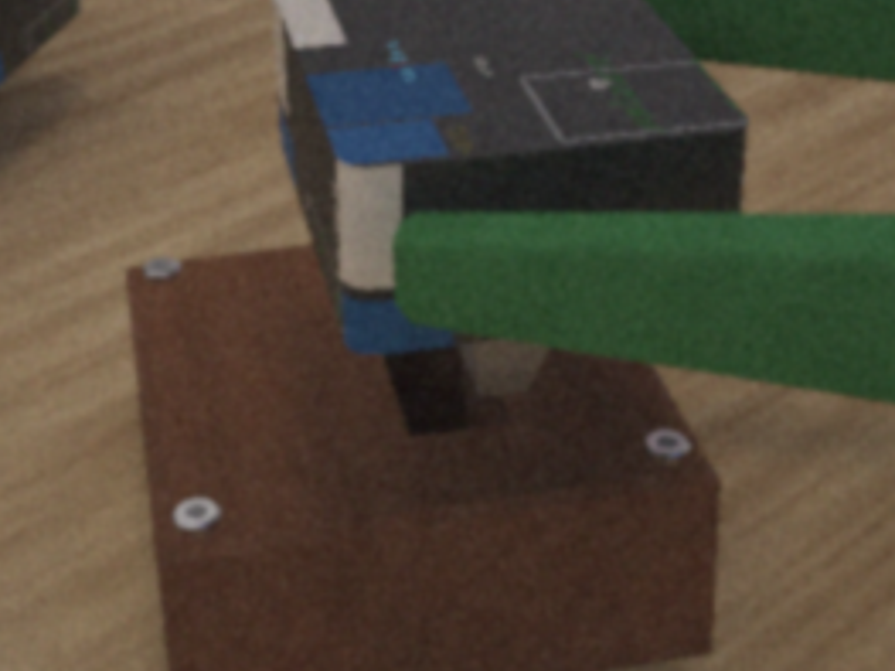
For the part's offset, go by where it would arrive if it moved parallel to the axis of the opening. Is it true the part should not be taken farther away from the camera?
No

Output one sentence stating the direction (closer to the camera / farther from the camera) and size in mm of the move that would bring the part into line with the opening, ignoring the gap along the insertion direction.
Move it 17 mm farther from the camera.

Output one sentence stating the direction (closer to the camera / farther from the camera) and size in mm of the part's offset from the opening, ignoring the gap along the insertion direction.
The part is 17 mm closer to the camera.

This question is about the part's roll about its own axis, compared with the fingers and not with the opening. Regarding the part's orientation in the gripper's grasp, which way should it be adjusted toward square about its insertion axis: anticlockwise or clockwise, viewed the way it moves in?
Clockwise

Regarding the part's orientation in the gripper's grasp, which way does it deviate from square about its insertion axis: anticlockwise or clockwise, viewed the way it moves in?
Anticlockwise

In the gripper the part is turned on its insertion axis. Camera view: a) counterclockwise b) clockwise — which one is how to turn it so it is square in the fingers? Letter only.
b

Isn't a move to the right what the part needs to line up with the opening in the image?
No

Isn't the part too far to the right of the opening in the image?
Yes
